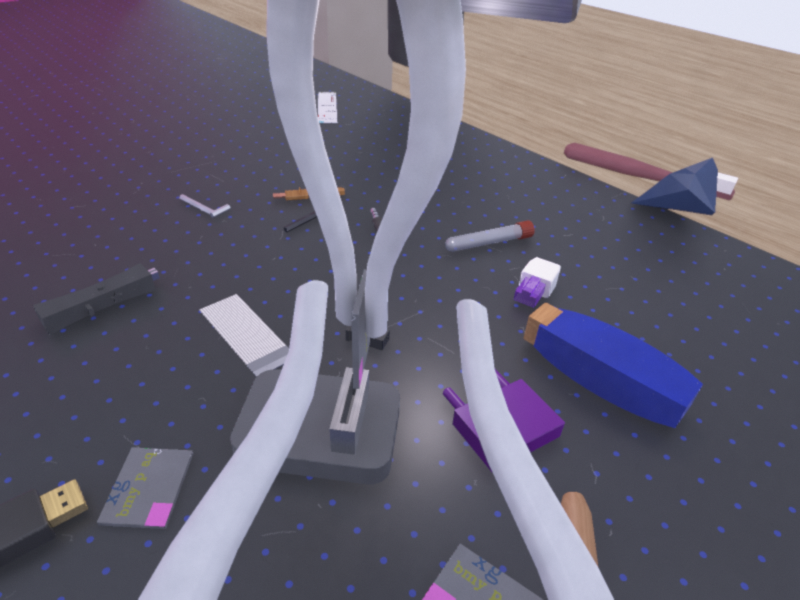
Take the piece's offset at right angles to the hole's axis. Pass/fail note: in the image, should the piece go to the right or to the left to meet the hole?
To the left

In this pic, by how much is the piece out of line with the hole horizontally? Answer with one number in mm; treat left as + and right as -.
-4 mm

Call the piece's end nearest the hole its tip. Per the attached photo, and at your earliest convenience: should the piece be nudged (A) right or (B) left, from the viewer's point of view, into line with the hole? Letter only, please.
B

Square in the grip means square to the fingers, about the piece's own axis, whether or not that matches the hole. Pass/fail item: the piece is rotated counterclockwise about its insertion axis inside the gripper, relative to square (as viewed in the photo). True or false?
True

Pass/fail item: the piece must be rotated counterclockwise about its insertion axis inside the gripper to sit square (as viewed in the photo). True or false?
False

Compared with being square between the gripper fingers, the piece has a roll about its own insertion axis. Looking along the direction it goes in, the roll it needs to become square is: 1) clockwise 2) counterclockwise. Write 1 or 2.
1

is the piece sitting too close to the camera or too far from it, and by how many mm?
too close to the camera, 6 mm

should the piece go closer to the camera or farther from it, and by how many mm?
farther from the camera, 6 mm

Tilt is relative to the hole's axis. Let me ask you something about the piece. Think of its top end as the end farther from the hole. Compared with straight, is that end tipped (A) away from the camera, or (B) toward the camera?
A
